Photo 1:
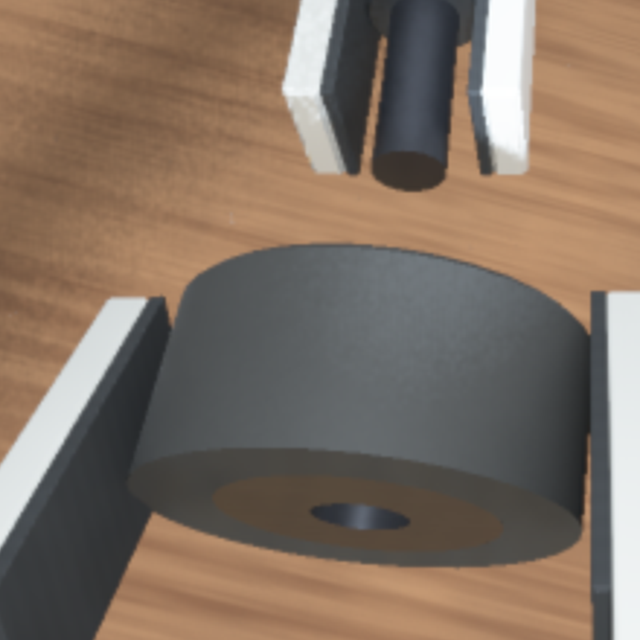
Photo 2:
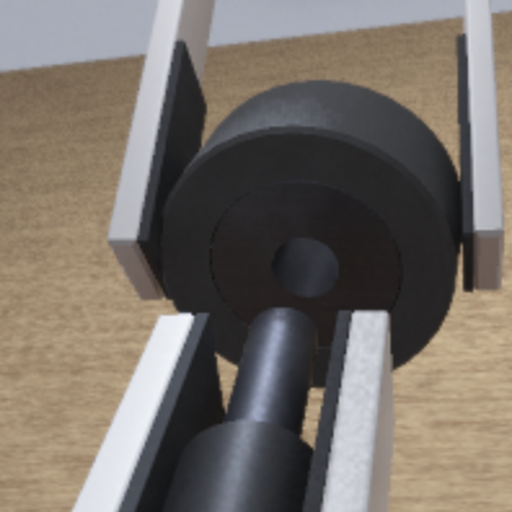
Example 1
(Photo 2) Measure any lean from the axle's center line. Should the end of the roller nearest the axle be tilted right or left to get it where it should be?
right

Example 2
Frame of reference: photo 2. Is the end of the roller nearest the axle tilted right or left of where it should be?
left

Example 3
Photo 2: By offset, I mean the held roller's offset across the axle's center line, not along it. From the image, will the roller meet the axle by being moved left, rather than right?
Yes

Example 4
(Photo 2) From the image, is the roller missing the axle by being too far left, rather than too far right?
No

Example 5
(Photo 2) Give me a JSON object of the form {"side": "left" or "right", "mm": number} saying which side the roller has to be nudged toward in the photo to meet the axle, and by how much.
{"side": "left", "mm": 1}

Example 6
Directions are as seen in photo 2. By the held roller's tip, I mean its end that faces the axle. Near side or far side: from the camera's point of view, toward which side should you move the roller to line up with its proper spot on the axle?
Near side
